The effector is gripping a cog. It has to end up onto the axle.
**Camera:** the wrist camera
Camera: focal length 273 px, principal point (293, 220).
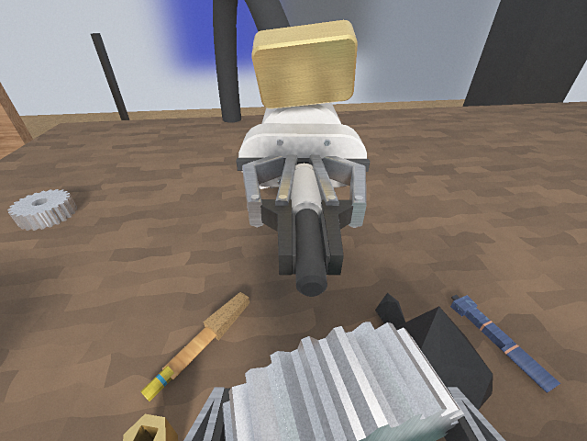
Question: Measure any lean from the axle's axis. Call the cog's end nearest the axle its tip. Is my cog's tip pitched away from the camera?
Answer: No.
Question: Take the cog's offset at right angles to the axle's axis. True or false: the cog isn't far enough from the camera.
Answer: True
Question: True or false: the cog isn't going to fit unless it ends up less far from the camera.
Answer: False
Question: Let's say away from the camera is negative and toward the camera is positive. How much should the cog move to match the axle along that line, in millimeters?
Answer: -2.1 mm
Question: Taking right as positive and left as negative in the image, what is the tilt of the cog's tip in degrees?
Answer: -16.0°
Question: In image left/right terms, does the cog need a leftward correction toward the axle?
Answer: Yes
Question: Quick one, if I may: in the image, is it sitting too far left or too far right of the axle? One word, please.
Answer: right
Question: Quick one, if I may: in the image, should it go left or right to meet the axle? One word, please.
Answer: left
